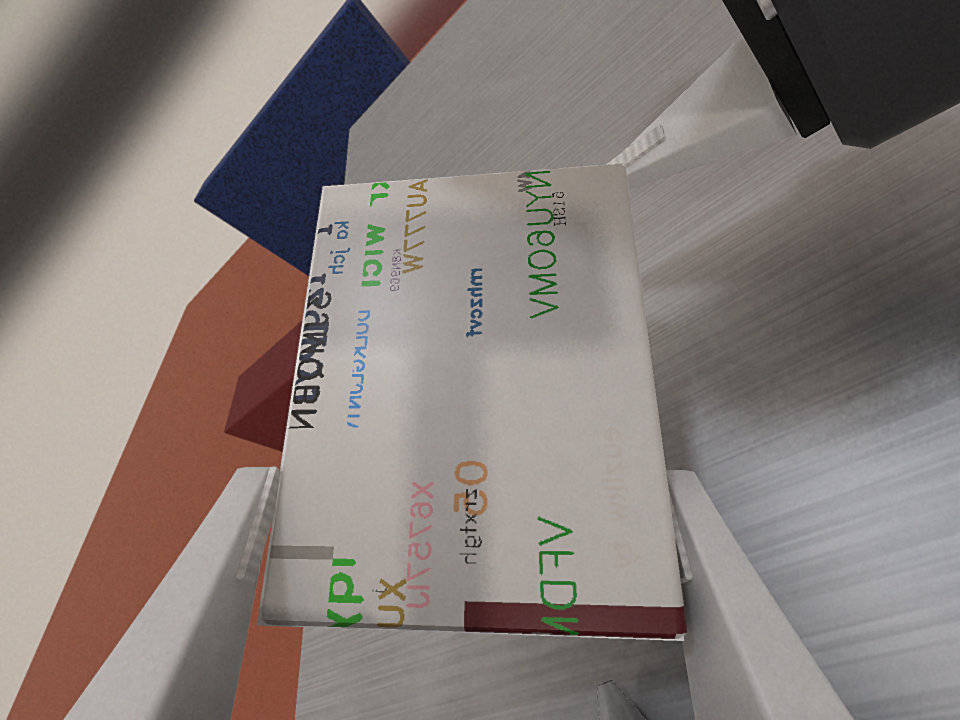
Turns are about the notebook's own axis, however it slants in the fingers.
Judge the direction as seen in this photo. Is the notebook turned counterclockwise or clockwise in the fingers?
counterclockwise

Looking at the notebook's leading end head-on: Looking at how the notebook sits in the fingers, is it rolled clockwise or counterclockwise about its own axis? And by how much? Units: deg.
clockwise, 8°

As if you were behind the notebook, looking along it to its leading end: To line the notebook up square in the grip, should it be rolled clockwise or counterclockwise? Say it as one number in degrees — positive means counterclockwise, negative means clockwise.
-8
